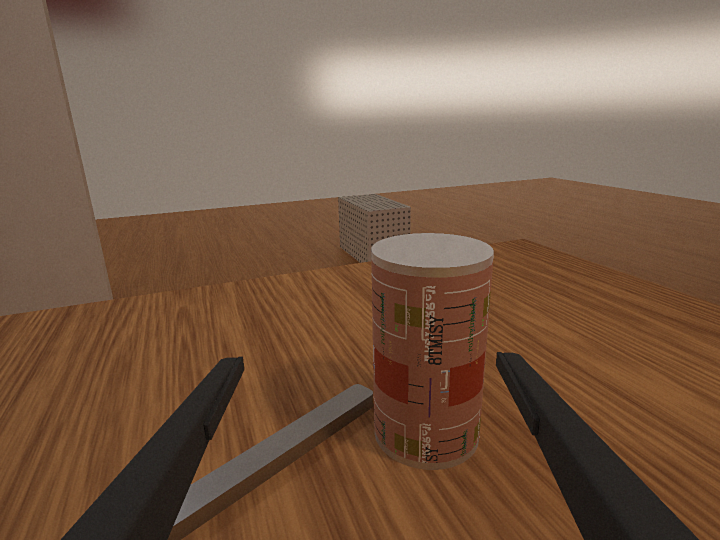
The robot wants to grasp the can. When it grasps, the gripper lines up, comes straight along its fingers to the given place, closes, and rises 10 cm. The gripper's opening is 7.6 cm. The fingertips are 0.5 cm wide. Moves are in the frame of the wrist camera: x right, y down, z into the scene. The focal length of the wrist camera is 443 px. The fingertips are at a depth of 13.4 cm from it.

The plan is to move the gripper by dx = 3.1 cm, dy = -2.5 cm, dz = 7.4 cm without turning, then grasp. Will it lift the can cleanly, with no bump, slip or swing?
No.

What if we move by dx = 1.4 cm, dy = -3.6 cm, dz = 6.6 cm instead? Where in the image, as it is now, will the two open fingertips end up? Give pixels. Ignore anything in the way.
(312, 253) and (481, 249)

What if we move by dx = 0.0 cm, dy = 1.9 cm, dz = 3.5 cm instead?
(266, 392) and (466, 389)

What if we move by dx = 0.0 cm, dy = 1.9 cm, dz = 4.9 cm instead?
(275, 384) and (459, 381)

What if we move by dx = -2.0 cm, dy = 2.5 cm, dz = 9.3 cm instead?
(251, 374) and (400, 371)

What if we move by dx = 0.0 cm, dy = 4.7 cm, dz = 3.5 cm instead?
(267, 466) and (467, 464)

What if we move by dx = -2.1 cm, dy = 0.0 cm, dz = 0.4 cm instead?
(179, 359) and (422, 355)

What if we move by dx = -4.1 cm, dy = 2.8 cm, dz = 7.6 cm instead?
(199, 388) and (359, 385)

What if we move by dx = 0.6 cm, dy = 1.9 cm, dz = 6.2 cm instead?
(293, 376) and (465, 373)
